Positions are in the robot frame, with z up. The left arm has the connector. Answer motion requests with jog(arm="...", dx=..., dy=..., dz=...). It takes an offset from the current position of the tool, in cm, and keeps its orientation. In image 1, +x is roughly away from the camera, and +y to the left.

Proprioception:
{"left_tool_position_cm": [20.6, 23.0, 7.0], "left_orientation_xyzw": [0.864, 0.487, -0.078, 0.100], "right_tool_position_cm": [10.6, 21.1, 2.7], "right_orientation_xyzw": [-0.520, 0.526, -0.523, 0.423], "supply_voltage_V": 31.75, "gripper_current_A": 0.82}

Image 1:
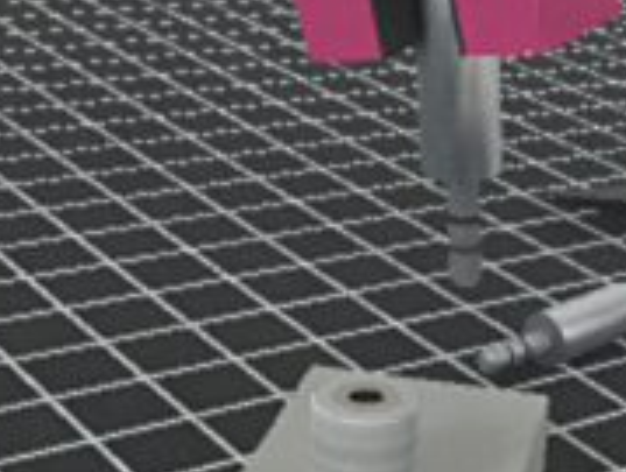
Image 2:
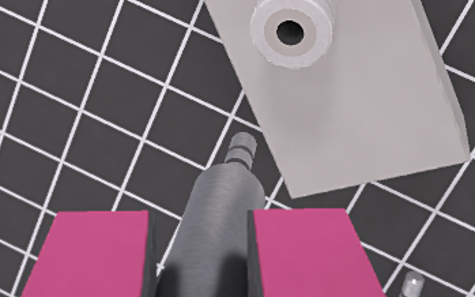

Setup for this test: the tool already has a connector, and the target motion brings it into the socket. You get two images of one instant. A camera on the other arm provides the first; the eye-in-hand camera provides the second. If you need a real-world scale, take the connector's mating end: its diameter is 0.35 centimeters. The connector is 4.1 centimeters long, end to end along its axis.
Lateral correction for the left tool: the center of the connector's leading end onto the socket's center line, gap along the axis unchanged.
jog(arm="left", dx=-0.7, dy=1.0, dz=0.0)
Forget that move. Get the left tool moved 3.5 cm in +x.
jog(arm="left", dx=3.5, dy=0.0, dz=0.0)
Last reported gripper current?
0.82 A
